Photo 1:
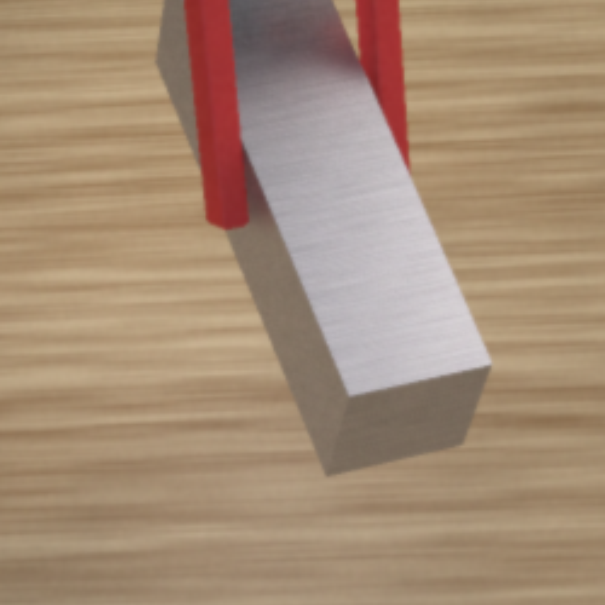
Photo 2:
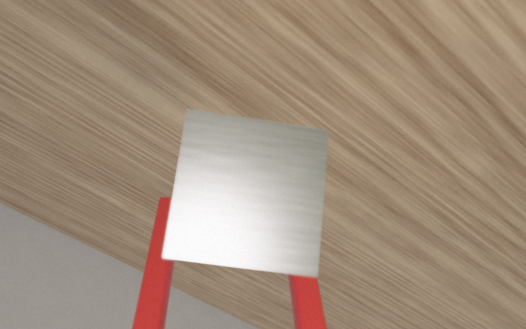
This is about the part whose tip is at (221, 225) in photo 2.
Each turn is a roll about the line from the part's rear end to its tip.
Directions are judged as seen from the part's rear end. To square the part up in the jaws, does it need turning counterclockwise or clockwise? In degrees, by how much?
7.2° counterclockwise
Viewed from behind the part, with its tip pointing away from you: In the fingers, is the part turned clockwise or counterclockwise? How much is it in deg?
7.2° clockwise
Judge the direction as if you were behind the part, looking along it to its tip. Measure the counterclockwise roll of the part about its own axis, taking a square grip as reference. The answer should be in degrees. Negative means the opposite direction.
-7.2
